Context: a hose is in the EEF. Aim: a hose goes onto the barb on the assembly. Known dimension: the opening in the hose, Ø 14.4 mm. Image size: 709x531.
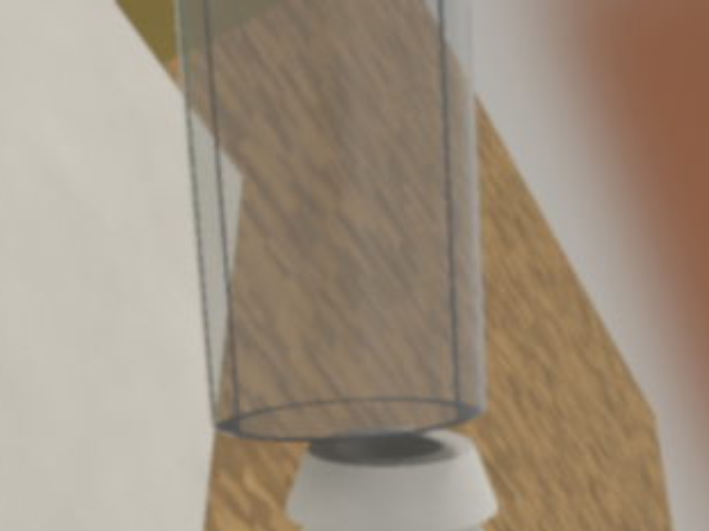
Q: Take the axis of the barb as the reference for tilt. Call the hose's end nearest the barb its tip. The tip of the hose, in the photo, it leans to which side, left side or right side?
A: right
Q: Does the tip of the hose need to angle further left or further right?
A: Further left
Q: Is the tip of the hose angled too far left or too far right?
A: Too far right
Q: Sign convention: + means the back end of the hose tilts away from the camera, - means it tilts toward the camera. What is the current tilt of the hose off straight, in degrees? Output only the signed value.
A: +3
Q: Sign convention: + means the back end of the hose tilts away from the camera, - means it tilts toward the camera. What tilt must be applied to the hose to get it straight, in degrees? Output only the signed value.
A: -3
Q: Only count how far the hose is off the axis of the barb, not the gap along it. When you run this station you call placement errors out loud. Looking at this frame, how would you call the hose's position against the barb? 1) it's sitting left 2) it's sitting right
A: 1
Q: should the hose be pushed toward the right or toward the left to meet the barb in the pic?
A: toward the right
